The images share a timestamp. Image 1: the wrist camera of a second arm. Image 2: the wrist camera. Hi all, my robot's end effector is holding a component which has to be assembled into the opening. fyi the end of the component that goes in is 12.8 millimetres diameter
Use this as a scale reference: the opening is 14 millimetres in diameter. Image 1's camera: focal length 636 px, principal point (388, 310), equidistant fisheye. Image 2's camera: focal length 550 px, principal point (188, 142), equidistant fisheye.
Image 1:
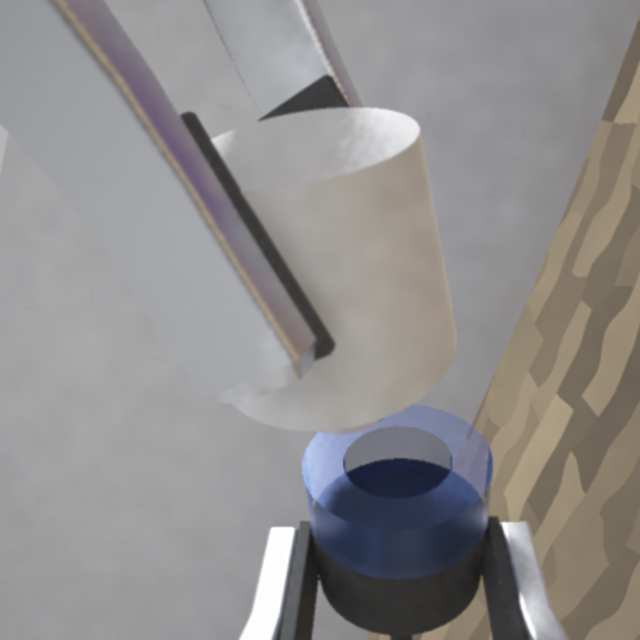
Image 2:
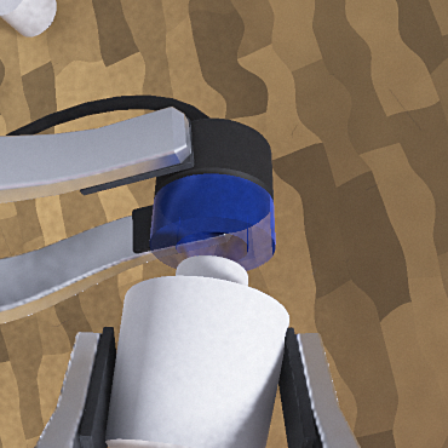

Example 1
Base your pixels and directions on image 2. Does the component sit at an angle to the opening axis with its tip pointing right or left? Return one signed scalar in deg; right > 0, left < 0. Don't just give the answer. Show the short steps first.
Tip at (212, 272)
30 mm back along its center line: (185, 439)
If it were straight, that would be at (206, 443)
The difference has a component of 20.6 px left
At about 6.53 px/mm, that's 20.6 / 6.53 = 3.2 mm
Its tail end leans asin(3.2 / 30) = 6° that way, so its tip points right
=> 6
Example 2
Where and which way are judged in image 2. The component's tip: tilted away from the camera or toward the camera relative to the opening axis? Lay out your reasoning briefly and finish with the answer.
If it were straight, the component would be seen about 65° from end-on
It's seen about 62° from end-on
Its tail end leans 65 - 62 = 3° toward the camera, so its tip points away from the camera
=> away
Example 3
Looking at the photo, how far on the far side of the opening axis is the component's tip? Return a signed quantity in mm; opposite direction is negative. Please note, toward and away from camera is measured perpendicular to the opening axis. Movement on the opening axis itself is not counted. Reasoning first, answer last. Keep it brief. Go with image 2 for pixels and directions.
Image 2: tip at (212, 272), opening at (212, 249)
Image 1: tip at (346, 400), opening at (397, 460)
Let g be the gap along the axis, d the offset away from image 2's camera, and s the offset to the right in image 2
s ≈ 0.2 mm
In image 2 it looks 4.2 mm out along the axis: 0.89 g + 0.46 d = 4.2
In image 1 it looks -6.1 mm across the axis (right is positive): 0.95 d + 0.3 s = -6.1
Solving: g = 8.1 mm, d = -6.5 mm
=> -6.5
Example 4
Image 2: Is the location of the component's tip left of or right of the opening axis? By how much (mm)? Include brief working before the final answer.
Tip at (212, 272), opening at (212, 249)
Gap along the axis ≈ 8.1 mm
Pushed straight in, it lands at (213, 232)
Its miss has a component of 1.1 px right
Scale that way ≈ 5.31 px/mm
Offset = 1.1 / 5.31 = 0.2 mm
=> right, 0.2 mm
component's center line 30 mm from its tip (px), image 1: (302, 170)
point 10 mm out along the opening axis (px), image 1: (396, 397)
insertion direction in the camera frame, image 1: [0.03, 0.88, 0.47]
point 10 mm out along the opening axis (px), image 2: (210, 296)
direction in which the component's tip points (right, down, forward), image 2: [0.16, -0.74, 0.65]
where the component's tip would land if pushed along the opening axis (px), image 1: (350, 449)
